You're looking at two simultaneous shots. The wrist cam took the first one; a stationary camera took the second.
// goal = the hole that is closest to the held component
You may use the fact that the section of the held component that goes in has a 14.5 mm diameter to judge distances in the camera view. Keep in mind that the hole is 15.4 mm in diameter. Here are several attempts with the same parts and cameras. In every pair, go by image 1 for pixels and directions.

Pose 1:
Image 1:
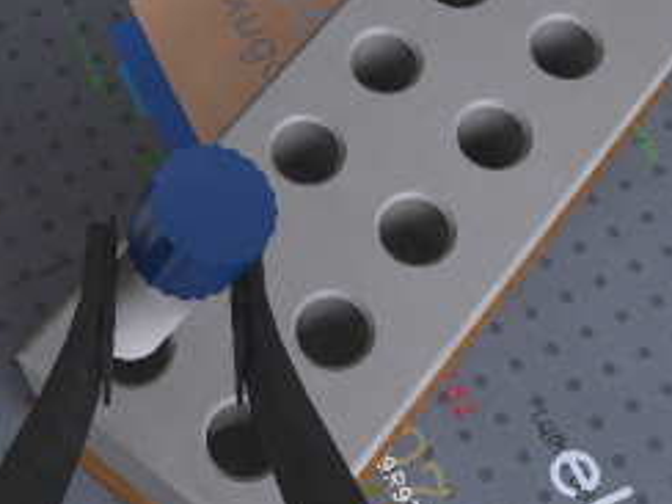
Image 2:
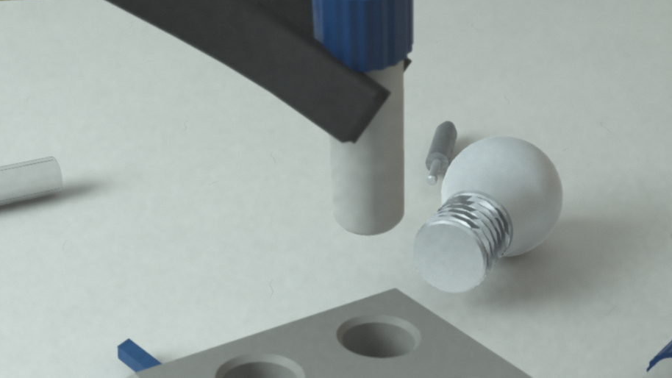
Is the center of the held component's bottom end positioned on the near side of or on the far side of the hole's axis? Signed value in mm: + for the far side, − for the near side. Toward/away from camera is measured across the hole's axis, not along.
-3.2
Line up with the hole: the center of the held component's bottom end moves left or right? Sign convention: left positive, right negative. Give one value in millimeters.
-0.6
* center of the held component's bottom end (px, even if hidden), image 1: (126, 322)
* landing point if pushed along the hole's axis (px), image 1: (131, 362)

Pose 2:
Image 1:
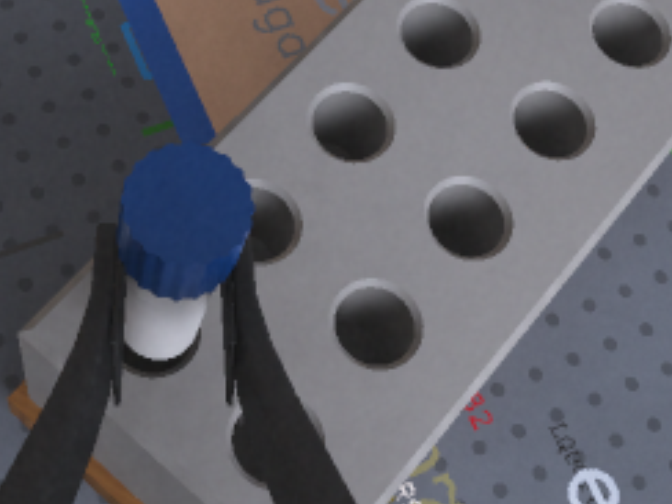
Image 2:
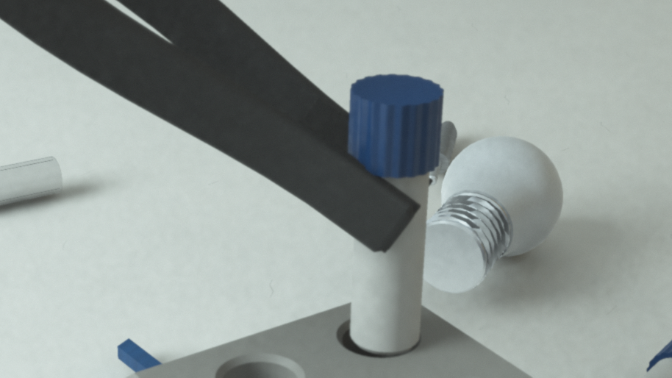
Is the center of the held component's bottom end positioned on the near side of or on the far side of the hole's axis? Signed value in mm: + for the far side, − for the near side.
1.6
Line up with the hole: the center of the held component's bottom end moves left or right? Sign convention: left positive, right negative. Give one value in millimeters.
0.7
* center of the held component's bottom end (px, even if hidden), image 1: (158, 322)
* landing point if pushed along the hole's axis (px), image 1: (158, 322)

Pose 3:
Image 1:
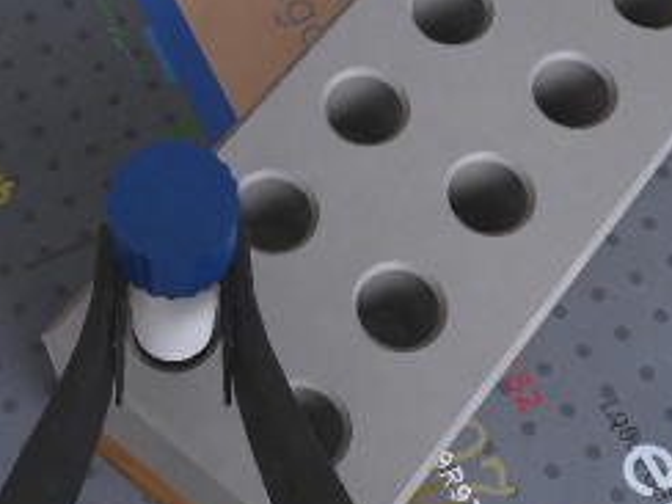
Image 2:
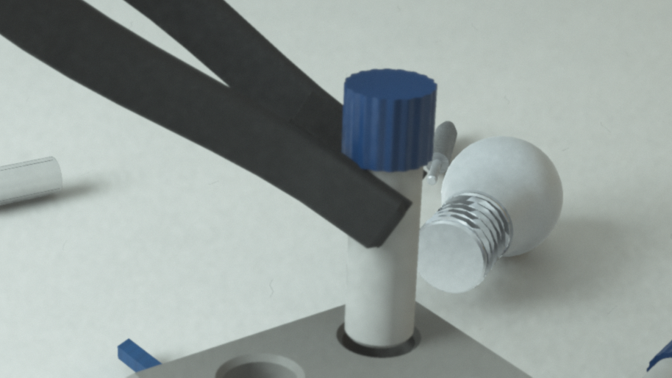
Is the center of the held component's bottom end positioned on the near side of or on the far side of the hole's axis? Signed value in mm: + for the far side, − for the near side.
0.0
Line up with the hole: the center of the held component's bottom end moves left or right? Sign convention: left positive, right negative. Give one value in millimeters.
0.0
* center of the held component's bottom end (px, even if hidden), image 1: (173, 324)
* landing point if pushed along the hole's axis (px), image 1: (173, 325)

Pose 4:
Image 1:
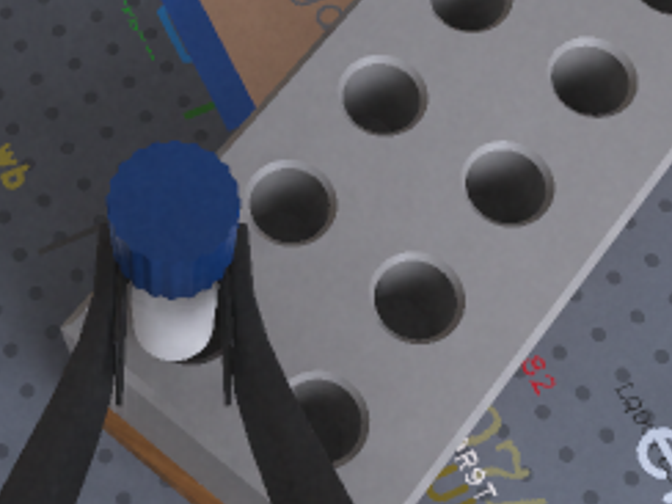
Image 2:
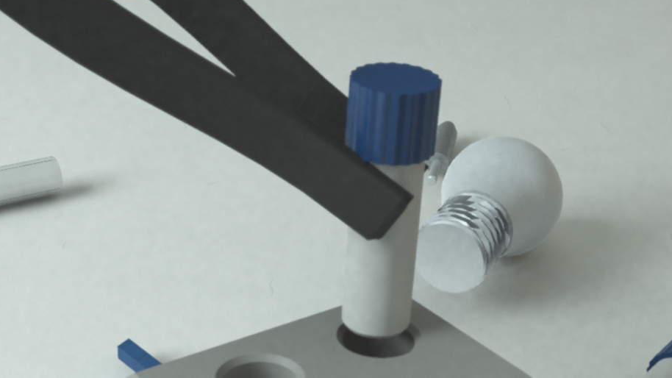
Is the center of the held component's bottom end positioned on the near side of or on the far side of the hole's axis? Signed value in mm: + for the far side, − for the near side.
-1.5
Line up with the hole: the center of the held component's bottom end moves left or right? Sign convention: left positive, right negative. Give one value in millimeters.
-3.3
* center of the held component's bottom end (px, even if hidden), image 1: (173, 324)
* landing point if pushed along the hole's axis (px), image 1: (173, 325)

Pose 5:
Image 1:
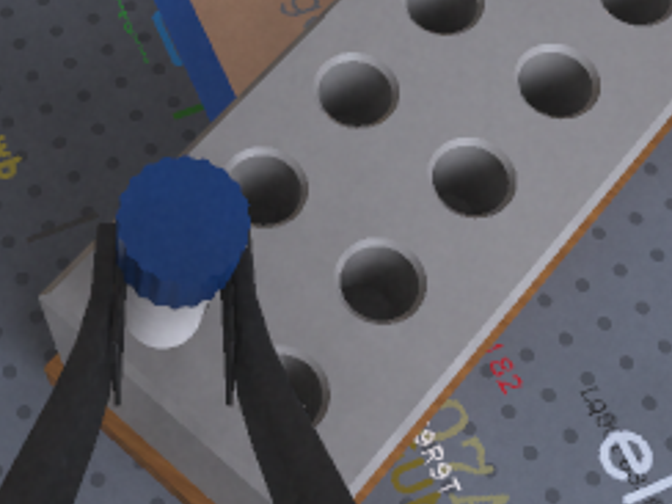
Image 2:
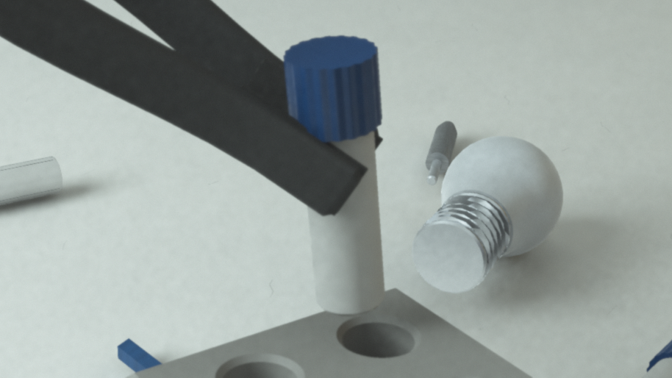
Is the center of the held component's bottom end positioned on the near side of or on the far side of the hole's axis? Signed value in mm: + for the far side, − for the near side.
-6.3
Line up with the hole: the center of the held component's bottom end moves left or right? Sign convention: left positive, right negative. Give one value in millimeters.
-0.5
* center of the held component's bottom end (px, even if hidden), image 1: (162, 310)
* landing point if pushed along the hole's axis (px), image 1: (162, 322)
